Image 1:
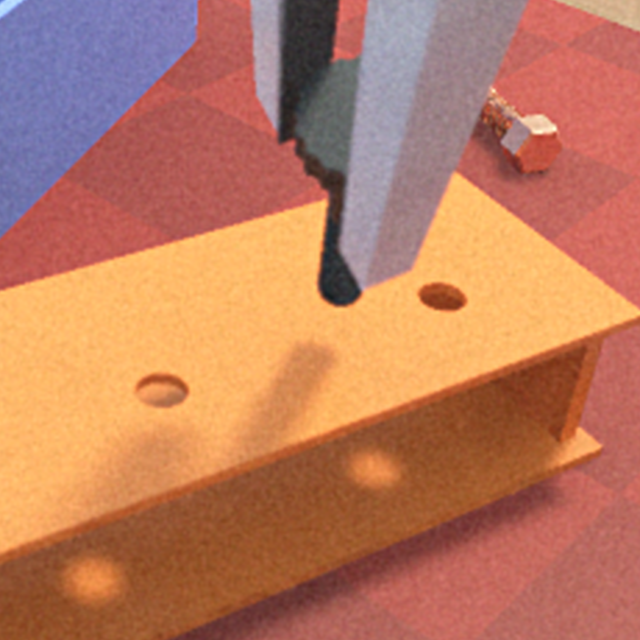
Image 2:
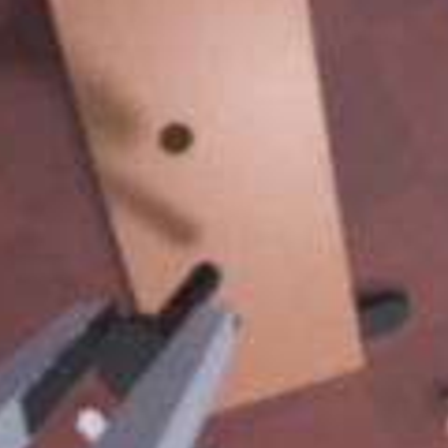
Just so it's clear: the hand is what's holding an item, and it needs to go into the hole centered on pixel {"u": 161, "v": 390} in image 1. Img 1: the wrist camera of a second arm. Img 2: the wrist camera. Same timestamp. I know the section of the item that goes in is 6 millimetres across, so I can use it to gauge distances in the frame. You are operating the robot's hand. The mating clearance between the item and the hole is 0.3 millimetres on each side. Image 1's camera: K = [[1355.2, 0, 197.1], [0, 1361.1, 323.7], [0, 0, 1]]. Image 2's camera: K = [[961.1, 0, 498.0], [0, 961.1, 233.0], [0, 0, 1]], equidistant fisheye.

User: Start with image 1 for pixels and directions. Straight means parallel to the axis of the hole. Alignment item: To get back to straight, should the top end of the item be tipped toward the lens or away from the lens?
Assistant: The top end should be tipped 29° away from the lens.
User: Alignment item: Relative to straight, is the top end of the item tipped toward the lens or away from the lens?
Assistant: The top end is tipped 29° toward the lens.
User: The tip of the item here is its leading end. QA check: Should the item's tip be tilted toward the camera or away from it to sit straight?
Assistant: The tip should be tilted 29° toward the camera.
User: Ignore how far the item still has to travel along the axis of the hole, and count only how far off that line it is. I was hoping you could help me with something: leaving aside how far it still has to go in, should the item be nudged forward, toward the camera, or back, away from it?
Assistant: forward
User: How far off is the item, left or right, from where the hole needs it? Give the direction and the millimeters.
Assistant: 20.1 mm right
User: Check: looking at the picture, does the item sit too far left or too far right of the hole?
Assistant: Too far right
